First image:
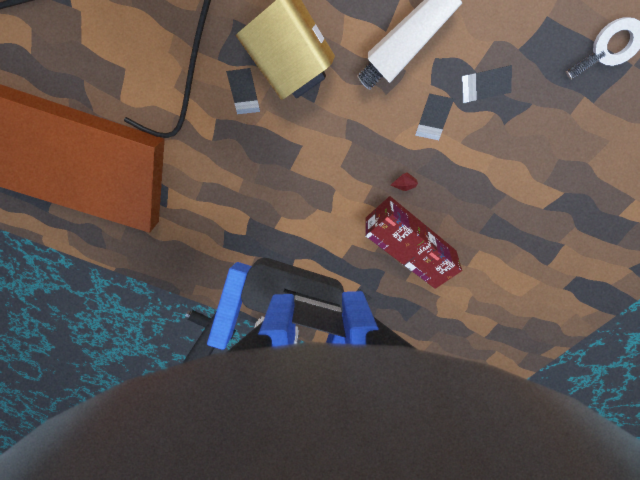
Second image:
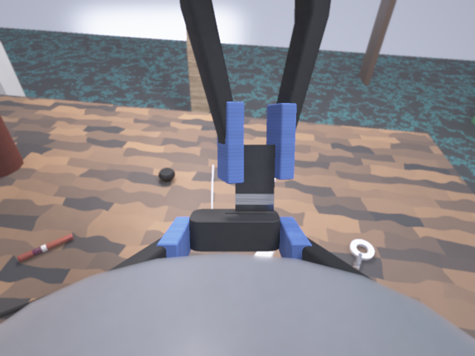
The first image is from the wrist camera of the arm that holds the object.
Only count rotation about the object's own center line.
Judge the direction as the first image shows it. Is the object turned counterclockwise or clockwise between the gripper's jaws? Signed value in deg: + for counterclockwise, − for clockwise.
-18
